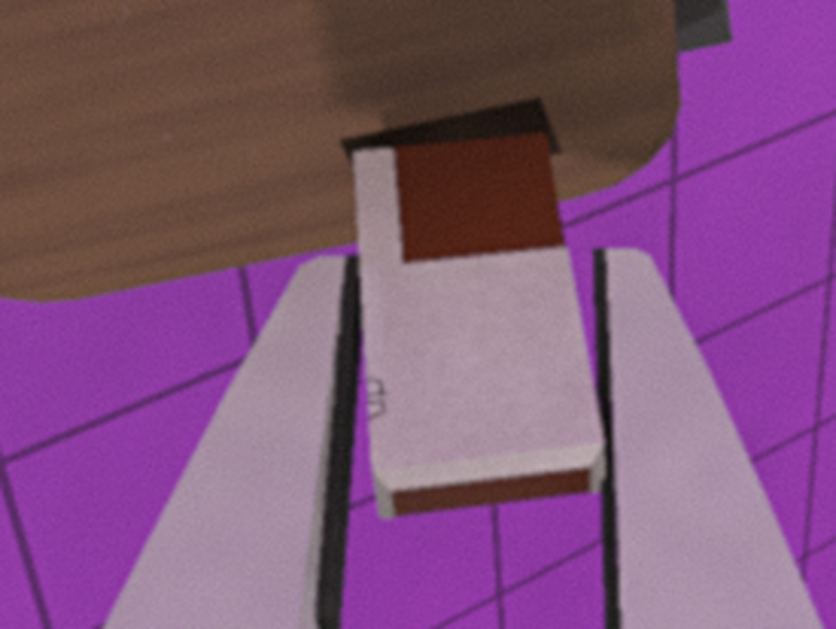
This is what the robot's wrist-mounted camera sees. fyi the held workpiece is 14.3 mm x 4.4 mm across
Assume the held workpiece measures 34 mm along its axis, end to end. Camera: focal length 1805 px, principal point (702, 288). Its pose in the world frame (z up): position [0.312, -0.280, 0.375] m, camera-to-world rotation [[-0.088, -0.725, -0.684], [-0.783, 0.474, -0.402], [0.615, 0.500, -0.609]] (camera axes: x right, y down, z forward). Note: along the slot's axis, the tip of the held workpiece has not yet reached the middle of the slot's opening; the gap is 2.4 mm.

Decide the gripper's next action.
Swing the held workpiece's tail end 6° left and 7° away from the camera, pivoting on its tip. Turn it 14° counterclockwise, as seen from its tail end. Shift the held workpiece 1.1 mm away from the camera. Then push it straight in.
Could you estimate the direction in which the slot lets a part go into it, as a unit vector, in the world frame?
[0.10, -0.57, -0.81]
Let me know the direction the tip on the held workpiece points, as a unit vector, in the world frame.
[0.00, -0.47, -0.88]
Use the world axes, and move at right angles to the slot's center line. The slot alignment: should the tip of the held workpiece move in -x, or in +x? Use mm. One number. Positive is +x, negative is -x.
-1.0
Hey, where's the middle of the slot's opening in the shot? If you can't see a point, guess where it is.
(451, 146)
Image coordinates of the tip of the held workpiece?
(451, 158)
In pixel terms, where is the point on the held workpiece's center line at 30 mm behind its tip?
(486, 445)
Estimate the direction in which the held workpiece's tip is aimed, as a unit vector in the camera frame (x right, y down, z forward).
[-0.18, -0.66, 0.73]
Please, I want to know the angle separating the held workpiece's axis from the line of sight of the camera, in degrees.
38°
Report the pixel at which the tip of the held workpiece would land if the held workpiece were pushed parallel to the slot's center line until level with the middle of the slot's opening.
(452, 136)
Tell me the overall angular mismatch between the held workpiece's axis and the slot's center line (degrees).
9°
